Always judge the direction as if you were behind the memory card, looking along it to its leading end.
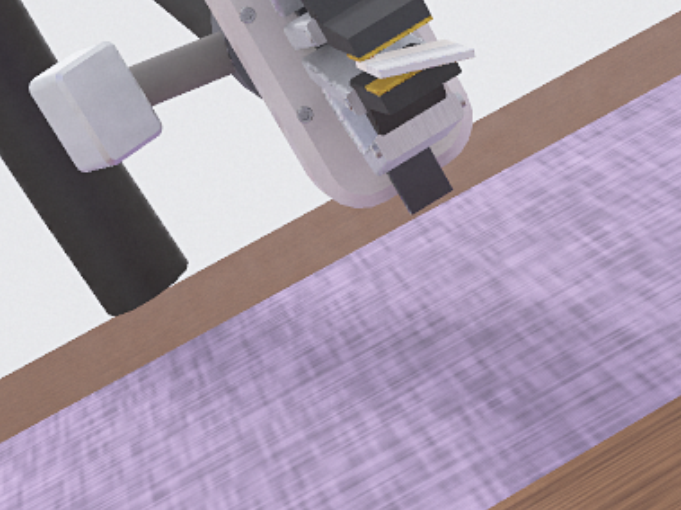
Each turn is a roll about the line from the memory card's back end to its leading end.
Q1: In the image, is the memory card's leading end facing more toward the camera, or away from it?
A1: toward

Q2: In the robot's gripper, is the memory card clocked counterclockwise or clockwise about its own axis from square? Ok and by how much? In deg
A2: 18° counterclockwise
